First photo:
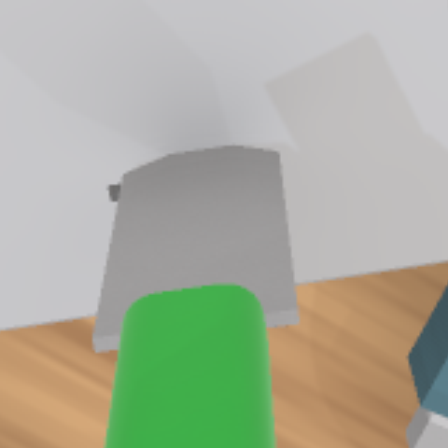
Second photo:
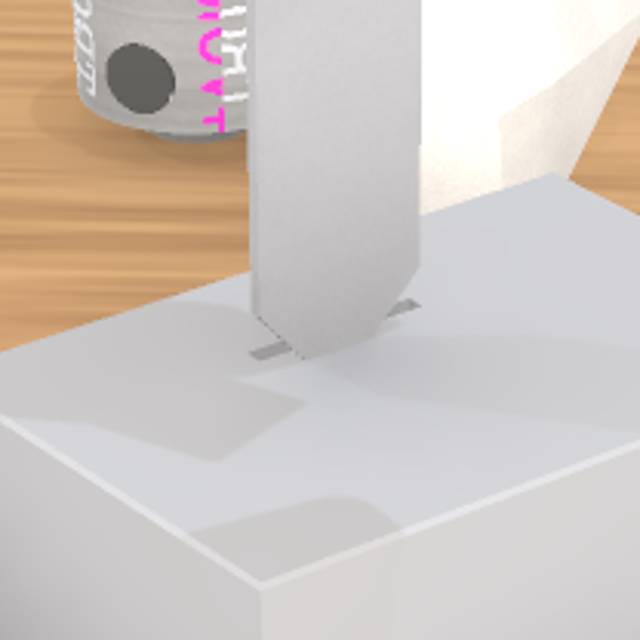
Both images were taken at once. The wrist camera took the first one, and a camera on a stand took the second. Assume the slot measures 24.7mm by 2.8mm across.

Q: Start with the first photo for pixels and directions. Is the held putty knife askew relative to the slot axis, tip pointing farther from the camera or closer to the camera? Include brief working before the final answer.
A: If it were straight, the held putty knife would be seen about 19° from end-on
It's seen about 18° from end-on
Its rear end leans 19 - 18 = 1° closer to the camera, so its tip points farther from the camera
Answer: Farther
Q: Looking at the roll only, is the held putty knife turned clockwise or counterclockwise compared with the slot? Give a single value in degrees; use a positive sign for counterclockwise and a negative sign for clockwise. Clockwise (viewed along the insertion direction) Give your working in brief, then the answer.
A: Across its tip, its midline runs from (170, 156) to (233, 147)
Matched to the slot, that would run from (170, 157) to (233, 147)
So it's rolled about 1° clockwise
Answer: -1
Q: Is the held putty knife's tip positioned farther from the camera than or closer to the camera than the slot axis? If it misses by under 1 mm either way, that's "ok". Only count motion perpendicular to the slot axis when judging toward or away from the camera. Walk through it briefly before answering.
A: The first photo: tip at (202, 152), slot at (186, 181)
The second photo: tip at (336, 348), slot at (335, 329)
Let g be the gap along the axis, d the offset away from the first photo's camera, and s the offset to the right in the first photo
s ≈ 2.3 mm
In the first photo it looks -4.7 mm out along the axis: 0.35 g + 0.94 d - 0.01 s = -4.7
In the second photo it looks -2.3 mm out along the axis: 0.9 g + 0.4 d - 0.19 s = -2.3
Solving: g = 0.2 mm, d = -5.0 mm
Answer: Closer
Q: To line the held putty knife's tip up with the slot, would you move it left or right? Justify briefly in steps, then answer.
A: Tip at (202, 152), slot at (186, 181)
Gap along the axis ≈ 0.2 mm
Pushed straight in, it lands at (202, 151)
Its miss has a component of 14.6 px right
Scale that way ≈ 6.4 px/mm
Offset = 14.6 / 6.4 = 2.3 mm
Answer: Left
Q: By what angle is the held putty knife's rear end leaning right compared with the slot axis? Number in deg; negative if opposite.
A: 0
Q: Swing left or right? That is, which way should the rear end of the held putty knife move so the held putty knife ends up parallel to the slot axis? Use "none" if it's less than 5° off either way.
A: none
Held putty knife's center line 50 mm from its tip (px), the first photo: (198, 274)
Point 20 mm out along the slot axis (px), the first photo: (184, 230)
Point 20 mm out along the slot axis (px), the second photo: (332, 178)
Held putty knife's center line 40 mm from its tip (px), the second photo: (335, 41)
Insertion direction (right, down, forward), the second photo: [-0.02, 0.85, 0.52]
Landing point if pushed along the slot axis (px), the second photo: (336, 349)
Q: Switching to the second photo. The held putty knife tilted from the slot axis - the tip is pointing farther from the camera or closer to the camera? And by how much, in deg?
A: Farther, 1°
